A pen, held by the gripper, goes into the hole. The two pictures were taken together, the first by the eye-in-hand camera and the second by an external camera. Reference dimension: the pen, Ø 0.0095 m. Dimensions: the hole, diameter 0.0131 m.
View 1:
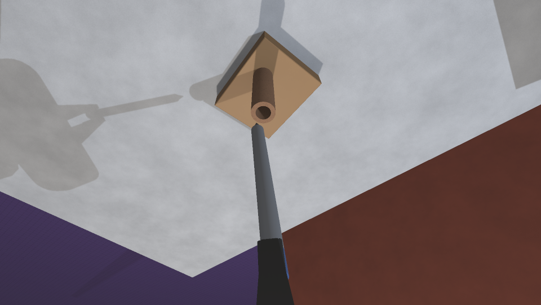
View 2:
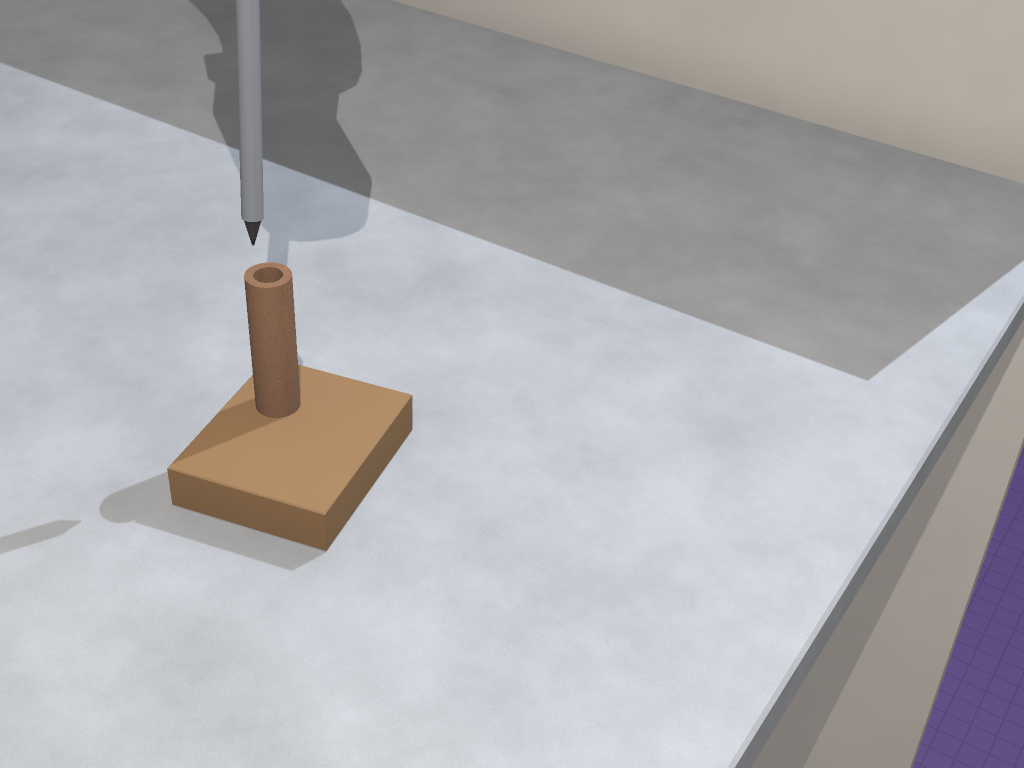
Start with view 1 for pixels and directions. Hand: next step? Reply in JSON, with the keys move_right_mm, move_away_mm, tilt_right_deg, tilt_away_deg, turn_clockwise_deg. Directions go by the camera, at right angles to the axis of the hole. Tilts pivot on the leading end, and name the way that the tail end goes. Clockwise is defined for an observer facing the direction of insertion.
{"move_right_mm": 5.4, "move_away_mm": -0.2, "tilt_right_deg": -4, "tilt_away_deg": 8, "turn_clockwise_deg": 0}
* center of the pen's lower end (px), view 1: [256, 123]
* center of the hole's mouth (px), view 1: [263, 112]
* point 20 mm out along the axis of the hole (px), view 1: [263, 126]
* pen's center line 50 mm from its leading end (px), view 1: [260, 156]
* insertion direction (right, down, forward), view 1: [-0.03, -0.63, 0.77]
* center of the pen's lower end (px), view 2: [253, 245]
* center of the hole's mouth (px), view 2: [268, 274]
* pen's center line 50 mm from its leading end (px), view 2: [250, 133]
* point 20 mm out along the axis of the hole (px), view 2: [265, 235]
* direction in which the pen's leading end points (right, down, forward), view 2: [-0.07, 0.88, 0.46]
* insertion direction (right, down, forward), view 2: [-0.04, 0.80, 0.60]
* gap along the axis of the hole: 16.1 mm
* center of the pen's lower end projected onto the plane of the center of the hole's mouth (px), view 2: [255, 276]
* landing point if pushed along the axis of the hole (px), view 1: [256, 112]

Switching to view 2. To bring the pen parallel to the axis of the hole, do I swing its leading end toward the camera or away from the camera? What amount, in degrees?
away, 9 degrees

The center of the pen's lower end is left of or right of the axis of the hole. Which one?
left
